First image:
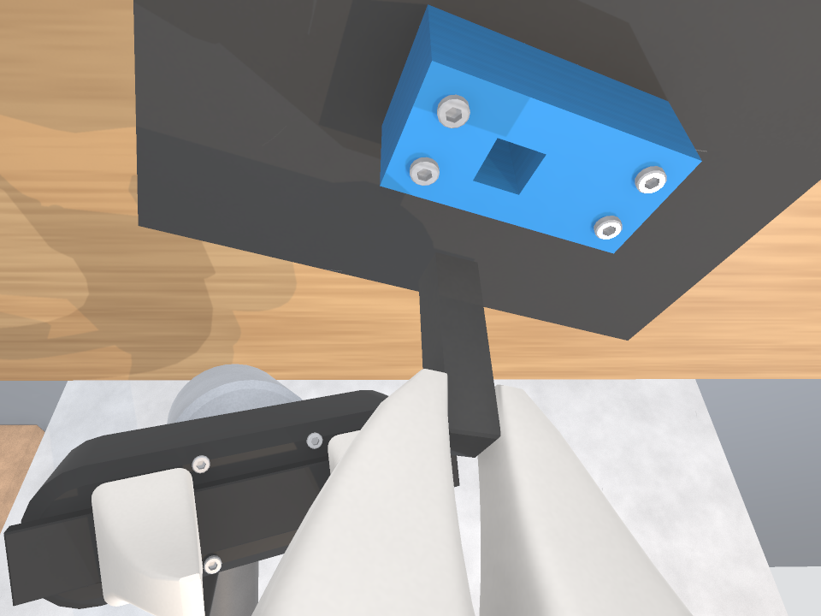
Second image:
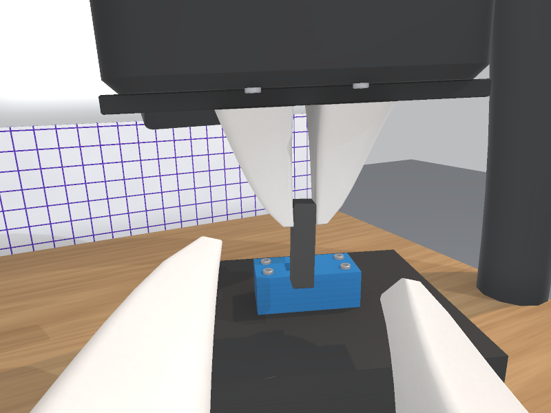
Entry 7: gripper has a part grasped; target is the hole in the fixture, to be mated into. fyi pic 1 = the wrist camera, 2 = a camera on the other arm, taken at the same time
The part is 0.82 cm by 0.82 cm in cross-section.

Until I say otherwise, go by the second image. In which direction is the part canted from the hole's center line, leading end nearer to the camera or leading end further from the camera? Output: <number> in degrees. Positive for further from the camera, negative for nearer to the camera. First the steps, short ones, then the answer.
If it were straight, the part would be seen about 64° from end-on
It's seen about 63° from end-on
Its tail end leans 64 - 63 = 1° nearer to the camera, so its leading end points further from the camera
=> 1
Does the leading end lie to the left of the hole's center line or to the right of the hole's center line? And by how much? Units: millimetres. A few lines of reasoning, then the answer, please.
Leading end at (301, 283), hole at (294, 266)
Gap along the axis ≈ 2.4 mm
Pushed straight in, it lands at (301, 289)
Its miss has a component of 6.9 px to the right
Scale that way ≈ 2.38 px/mm
Offset = 6.9 / 2.38 = 2.9 mm
=> right, 2.9 mm
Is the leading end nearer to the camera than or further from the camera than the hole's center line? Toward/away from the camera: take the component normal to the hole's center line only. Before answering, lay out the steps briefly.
The second image: leading end at (301, 283), hole at (294, 266)
The first image: leading end at (447, 269), hole at (508, 167)
Let g be the gap along the axis, d the offset away from the second image's camera, and s the offset to the right in the second image
s ≈ 2.9 mm
In the second image it looks -6.9 mm out along the axis: 0.91 g + 0.4 d = -6.9
In the first image it looks 15.1 mm out along the axis: 0.62 g - 0.53 d + 0.57 s = 15.1
Solving: g = 2.4 mm, d = -22.6 mm
=> nearer
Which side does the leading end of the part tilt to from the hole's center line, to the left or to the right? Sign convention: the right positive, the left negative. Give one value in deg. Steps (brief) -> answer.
Leading end at (301, 283)
30 mm back along its center line: (303, 210)
If it were straight, that would be at (301, 210)
The difference has a component of 2.1 px to the right
At about 2.69 px/mm, that's 2.1 / 2.69 = 0.8 mm
Its tail end leans asin(0.8 / 30) = 2° that way, so its leading end points to the left
=> -2
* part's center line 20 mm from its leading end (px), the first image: (455, 364)
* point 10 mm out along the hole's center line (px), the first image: (517, 211)
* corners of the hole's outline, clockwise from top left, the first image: (497, 137), (546, 154), (518, 194), (472, 180)
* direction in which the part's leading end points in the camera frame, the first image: [-0.03, -0.80, 0.60]
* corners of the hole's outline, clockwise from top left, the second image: (283, 263), (301, 262), (305, 269), (286, 270)
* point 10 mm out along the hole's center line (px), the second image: (294, 245)
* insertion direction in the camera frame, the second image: [0.02, 0.96, 0.27]
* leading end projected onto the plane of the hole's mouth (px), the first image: (446, 260)
